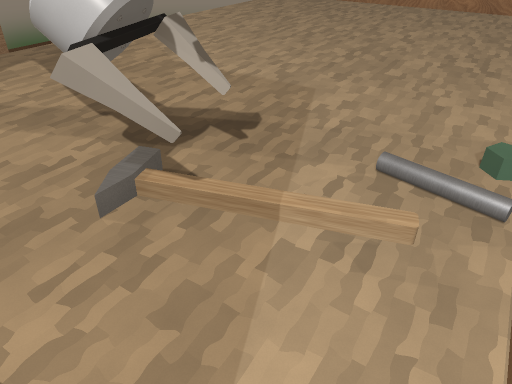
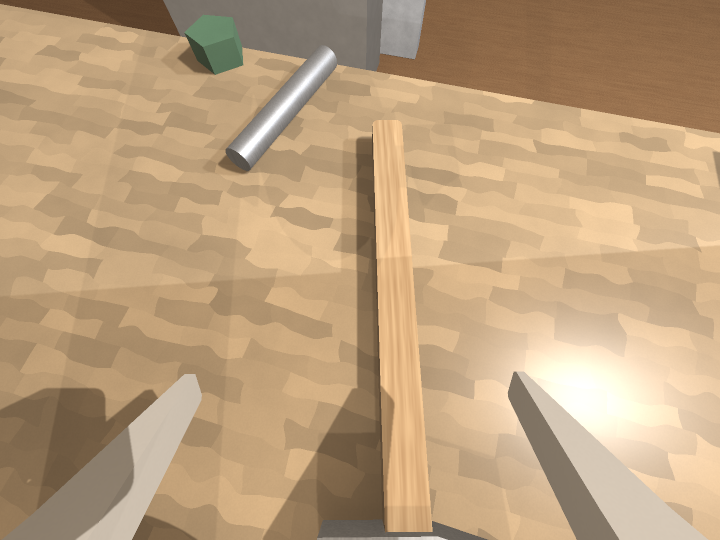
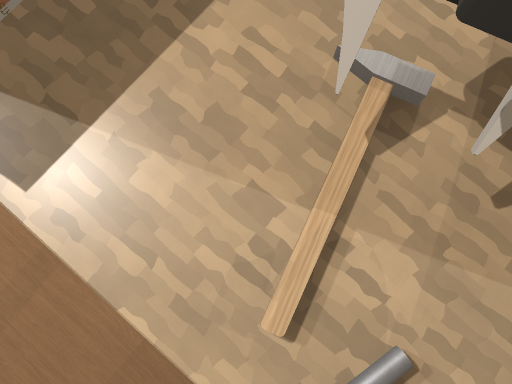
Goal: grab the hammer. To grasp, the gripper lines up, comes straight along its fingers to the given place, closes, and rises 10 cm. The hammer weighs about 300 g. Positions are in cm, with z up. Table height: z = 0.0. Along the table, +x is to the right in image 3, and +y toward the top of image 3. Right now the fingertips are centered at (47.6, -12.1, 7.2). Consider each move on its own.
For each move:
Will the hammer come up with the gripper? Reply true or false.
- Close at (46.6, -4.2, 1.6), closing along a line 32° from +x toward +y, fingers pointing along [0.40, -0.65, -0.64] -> true
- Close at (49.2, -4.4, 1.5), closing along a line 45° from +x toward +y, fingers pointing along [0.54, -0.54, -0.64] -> true
